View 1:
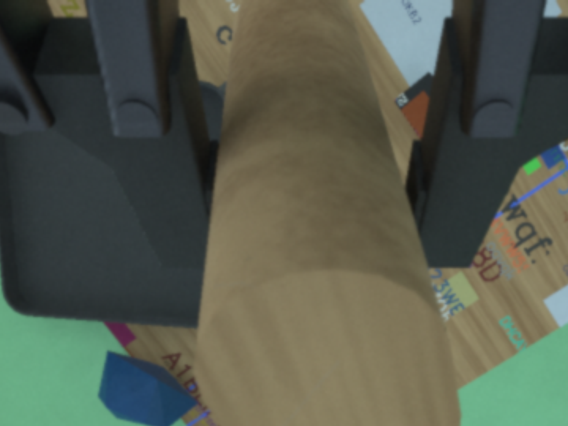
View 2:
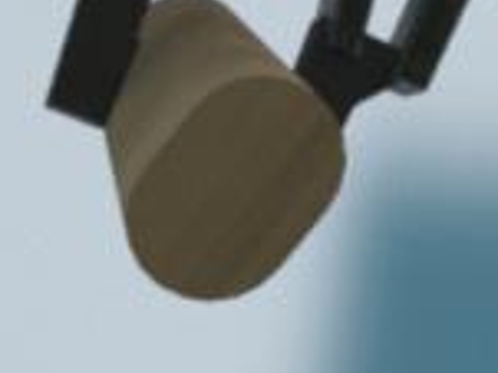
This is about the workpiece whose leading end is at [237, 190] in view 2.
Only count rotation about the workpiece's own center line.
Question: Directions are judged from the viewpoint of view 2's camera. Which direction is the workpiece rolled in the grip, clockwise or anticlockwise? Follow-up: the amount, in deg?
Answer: Clockwise, 15.1 degrees
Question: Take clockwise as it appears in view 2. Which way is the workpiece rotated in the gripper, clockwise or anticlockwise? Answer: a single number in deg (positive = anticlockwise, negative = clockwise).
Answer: -15.1
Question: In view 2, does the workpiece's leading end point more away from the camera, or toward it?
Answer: Toward
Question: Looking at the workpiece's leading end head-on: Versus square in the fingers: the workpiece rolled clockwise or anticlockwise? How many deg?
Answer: Clockwise, 15.1 degrees
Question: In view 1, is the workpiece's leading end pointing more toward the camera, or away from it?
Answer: Away
